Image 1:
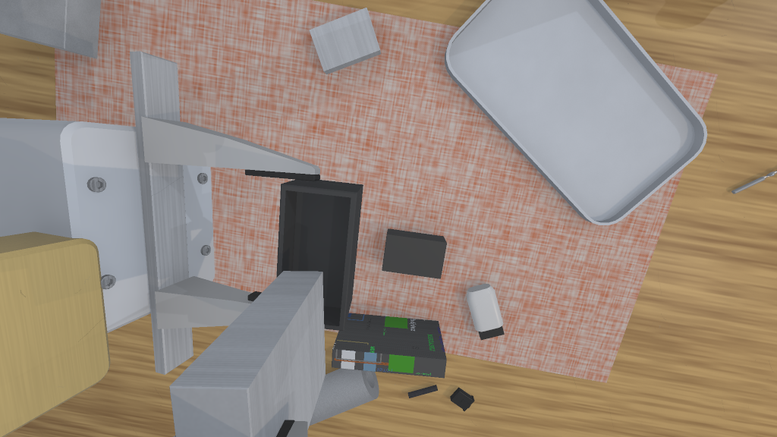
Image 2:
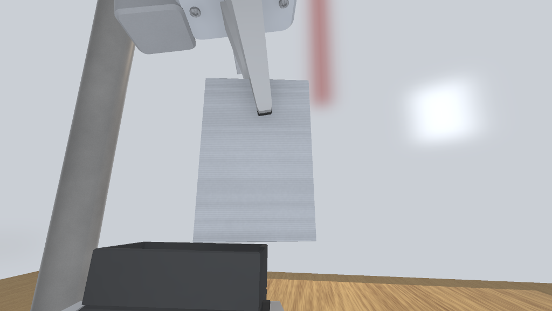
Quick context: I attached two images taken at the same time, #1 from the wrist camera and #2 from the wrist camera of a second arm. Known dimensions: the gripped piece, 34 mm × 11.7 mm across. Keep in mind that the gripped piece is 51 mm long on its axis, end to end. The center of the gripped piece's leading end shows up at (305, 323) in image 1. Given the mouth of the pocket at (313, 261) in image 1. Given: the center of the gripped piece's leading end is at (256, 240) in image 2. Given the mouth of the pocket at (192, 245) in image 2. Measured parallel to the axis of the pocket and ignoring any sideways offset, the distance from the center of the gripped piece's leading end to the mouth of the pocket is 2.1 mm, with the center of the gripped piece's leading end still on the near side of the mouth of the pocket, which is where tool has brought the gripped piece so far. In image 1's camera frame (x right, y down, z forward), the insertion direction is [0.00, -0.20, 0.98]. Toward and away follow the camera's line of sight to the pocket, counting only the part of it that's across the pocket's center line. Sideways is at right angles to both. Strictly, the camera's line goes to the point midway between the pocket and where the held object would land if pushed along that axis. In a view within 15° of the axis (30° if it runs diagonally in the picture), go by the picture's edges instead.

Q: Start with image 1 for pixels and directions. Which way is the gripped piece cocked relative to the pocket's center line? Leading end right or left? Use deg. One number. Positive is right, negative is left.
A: 1.3

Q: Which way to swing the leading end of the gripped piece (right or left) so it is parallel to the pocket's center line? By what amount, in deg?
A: Left, 1.3 degrees

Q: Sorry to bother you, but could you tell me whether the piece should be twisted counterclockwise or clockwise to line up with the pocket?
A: Clockwise

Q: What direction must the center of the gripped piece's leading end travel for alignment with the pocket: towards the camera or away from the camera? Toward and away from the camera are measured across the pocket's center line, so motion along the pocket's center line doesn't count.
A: Towards

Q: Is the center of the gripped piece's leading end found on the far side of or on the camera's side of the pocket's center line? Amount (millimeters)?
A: Far side, 18 mm

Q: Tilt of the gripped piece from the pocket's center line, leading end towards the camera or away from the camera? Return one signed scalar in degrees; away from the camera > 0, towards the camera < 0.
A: 0.7

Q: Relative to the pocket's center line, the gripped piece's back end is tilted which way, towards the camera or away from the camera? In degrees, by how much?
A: Towards, 0.7 degrees

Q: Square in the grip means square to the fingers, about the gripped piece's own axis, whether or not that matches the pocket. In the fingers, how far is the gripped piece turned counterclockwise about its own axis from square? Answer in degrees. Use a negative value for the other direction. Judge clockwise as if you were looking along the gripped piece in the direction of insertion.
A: 0.0
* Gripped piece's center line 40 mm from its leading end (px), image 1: (248, 428)
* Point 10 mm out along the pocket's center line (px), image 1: (305, 273)
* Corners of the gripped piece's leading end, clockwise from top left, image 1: (283, 270), (322, 271), (325, 373), (288, 373)
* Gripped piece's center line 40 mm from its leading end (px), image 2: (257, 116)
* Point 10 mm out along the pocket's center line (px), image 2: (195, 212)
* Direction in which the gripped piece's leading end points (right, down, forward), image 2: [0.01, 0.97, -0.25]
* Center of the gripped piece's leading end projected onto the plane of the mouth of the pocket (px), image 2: (255, 247)
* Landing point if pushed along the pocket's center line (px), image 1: (307, 320)

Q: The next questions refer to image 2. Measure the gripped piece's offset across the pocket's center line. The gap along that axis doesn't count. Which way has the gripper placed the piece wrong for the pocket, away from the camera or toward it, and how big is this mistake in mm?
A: Toward the camera, 6 mm.

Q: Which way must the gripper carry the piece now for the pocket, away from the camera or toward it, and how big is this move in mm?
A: Away from the camera, 6 mm.
